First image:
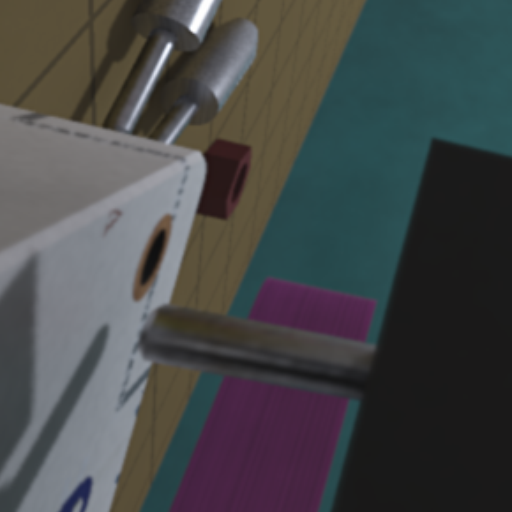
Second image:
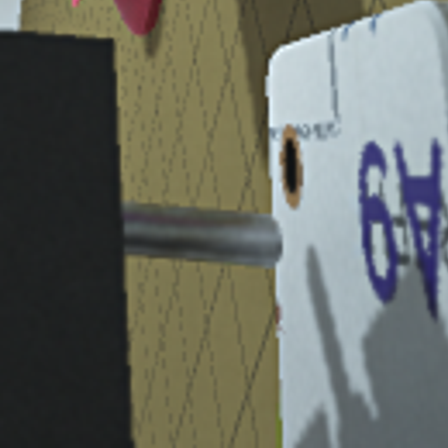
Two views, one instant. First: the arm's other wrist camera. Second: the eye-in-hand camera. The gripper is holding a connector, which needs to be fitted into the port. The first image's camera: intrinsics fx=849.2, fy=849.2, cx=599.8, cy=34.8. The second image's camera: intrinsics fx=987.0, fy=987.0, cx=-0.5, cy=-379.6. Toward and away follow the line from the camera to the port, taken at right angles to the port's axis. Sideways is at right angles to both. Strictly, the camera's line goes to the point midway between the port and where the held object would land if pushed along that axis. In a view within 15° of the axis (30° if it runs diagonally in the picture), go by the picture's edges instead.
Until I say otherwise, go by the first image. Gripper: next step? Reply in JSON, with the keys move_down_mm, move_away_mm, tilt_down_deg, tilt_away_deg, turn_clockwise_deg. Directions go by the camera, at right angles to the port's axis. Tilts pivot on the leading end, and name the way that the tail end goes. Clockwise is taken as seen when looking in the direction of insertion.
{"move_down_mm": -5.1, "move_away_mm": 4.3, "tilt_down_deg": 1, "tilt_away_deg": 1, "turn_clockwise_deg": 0}
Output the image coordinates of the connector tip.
(146, 330)
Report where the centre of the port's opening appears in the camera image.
(152, 256)
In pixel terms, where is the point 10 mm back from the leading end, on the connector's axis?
(287, 357)
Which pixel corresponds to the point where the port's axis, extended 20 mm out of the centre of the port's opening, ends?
(404, 310)
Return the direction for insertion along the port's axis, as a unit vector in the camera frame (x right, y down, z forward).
[-0.95, -0.27, -0.17]
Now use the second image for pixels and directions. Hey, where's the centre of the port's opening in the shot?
(291, 166)
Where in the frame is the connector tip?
(278, 241)
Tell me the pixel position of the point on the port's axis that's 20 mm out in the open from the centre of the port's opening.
(72, 145)
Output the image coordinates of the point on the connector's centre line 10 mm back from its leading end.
(161, 231)
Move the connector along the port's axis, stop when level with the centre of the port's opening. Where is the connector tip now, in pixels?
(306, 244)
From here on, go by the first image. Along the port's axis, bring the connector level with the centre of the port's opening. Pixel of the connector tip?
(111, 323)
